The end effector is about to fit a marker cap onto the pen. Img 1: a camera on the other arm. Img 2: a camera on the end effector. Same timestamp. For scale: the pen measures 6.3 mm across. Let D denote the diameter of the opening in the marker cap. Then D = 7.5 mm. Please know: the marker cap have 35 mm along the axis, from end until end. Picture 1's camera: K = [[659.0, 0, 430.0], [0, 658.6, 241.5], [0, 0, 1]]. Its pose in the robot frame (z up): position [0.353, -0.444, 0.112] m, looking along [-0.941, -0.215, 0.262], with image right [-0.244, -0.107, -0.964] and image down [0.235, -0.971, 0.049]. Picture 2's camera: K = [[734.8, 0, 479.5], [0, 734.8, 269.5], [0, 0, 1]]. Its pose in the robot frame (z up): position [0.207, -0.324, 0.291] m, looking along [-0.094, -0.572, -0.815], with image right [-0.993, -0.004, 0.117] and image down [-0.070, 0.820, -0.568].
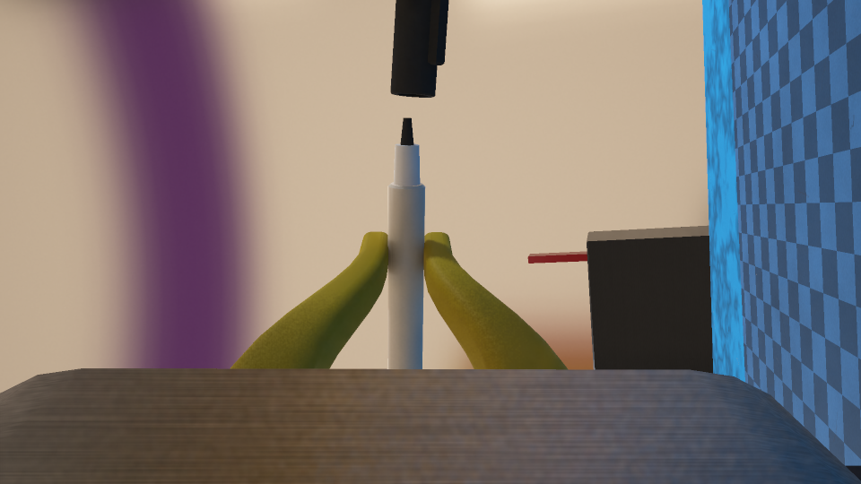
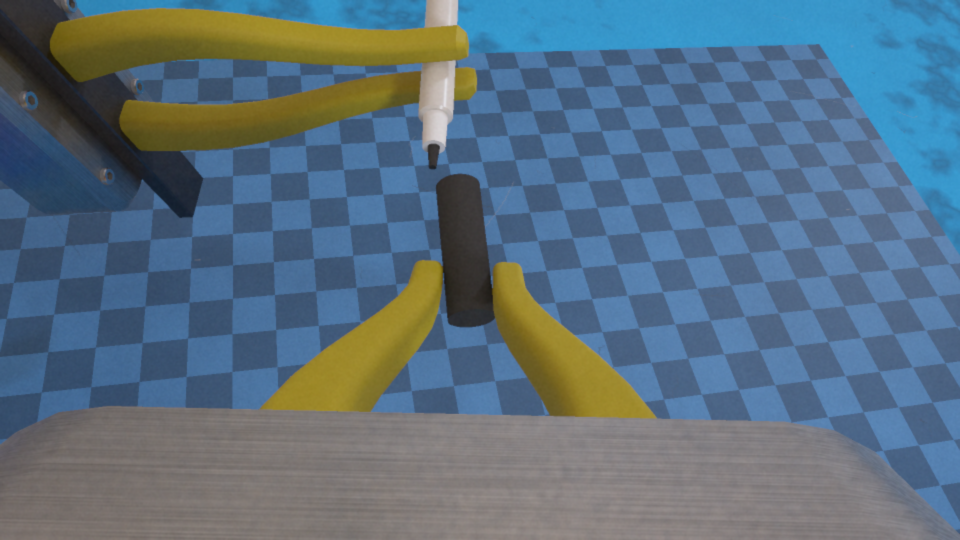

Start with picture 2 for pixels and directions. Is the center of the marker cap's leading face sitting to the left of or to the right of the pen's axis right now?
Right
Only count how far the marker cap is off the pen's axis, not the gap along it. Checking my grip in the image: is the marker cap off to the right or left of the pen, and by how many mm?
Right, 6.3 mm
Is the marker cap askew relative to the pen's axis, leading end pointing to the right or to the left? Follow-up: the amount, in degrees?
7° left
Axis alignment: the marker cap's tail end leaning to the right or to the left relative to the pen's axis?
Right
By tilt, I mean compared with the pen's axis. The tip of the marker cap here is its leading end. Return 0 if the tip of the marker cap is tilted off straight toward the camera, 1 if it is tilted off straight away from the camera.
0
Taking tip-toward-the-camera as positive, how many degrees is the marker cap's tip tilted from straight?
2 degrees
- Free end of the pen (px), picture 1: (407, 118)
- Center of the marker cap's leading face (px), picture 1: (412, 95)
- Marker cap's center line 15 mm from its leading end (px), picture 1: (416, 30)
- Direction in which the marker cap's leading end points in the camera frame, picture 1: [-0.07, 0.99, 0.13]
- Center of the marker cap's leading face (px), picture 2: (457, 185)
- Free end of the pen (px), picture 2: (432, 167)
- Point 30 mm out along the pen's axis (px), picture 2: (426, 275)
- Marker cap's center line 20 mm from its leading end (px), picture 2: (465, 258)
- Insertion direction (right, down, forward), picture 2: [0.02, -0.89, 0.46]
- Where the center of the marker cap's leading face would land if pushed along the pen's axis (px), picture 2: (458, 168)
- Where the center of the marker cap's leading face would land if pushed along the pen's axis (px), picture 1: (412, 116)
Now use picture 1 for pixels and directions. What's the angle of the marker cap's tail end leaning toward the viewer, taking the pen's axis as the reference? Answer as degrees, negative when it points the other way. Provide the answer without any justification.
-6
